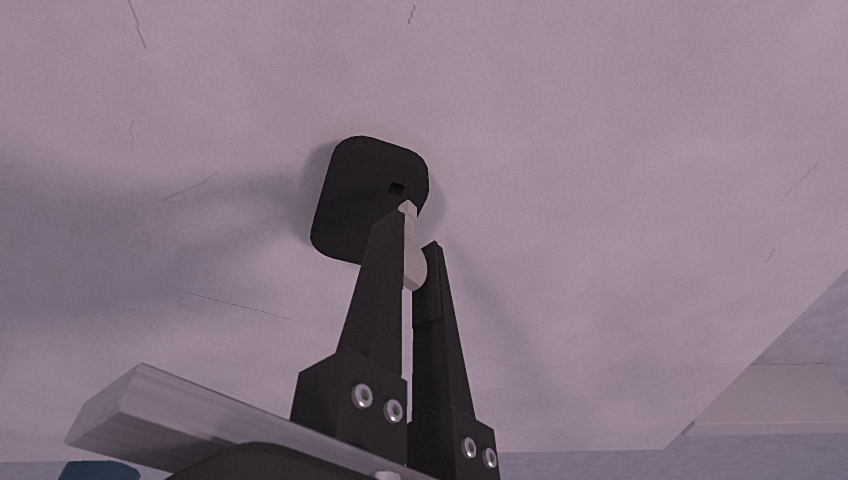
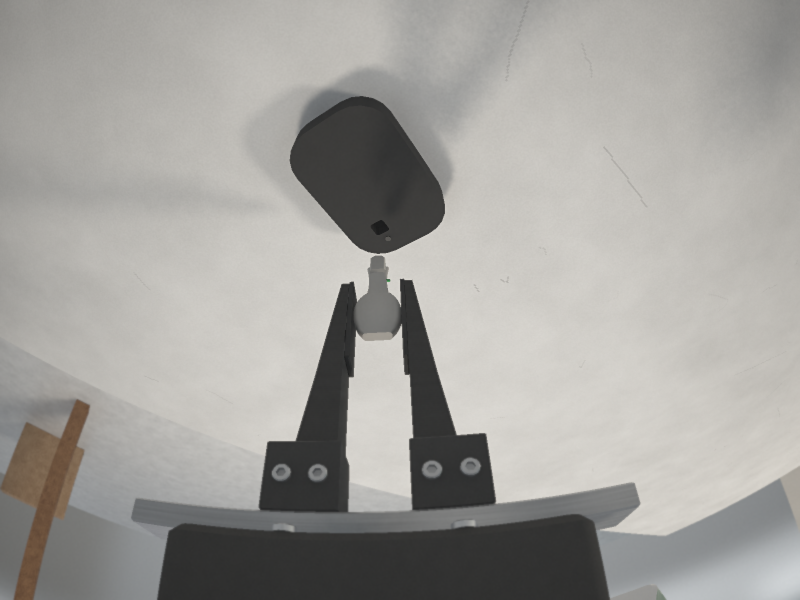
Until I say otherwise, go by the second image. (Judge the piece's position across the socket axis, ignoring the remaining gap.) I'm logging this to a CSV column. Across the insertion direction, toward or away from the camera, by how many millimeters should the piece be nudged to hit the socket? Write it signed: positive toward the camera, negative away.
4.8
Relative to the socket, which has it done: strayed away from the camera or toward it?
away
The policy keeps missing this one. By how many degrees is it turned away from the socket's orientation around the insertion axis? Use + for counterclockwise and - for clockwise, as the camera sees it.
-29°
